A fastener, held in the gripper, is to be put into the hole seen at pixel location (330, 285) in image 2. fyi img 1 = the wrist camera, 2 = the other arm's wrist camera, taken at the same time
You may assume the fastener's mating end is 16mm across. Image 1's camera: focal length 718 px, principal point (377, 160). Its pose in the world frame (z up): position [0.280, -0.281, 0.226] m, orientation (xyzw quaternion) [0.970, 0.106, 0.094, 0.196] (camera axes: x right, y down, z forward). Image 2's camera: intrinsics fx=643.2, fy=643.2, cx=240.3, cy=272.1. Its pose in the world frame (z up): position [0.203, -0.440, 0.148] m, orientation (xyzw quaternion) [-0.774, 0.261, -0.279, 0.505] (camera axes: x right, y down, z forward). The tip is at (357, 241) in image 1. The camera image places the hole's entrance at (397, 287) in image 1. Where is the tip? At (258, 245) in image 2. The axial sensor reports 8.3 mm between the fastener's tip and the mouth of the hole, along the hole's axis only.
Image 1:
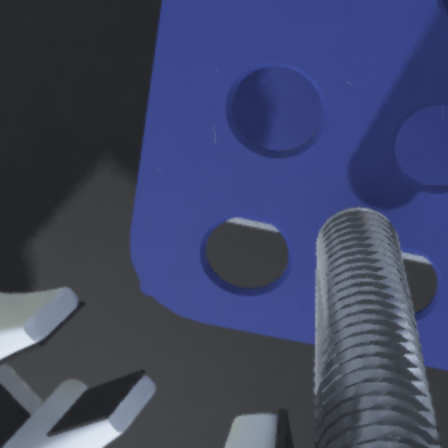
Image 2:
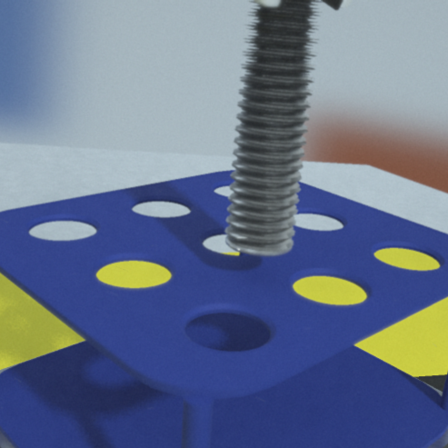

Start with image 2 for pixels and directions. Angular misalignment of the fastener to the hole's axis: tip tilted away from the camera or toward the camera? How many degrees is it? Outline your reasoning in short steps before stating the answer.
If it were straight, the fastener would be seen about 68° from end-on
It's seen about 71° from end-on
Its rear end leans 71 - 68 = 3° away from the camera, so its tip points toward the camera
Answer: toward, 3°
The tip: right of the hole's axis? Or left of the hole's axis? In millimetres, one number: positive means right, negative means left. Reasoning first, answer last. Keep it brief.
Tip at (258, 245), hole at (330, 285)
Gap along the axis ≈ 8.3 mm
Pushed straight in, it lands at (255, 277)
Its miss has a component of 75.6 px left
Scale that way ≈ 4.28 px/mm
Offset = 75.6 / 4.28 = 17.7 mm
Answer: -17.7
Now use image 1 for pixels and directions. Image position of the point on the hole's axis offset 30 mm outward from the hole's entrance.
(405, 379)
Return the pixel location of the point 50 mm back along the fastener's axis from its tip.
(375, 421)
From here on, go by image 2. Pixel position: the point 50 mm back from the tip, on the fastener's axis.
(284, 11)
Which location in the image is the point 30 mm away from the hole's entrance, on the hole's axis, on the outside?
(349, 160)
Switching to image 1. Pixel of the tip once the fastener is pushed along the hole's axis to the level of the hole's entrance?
(357, 222)
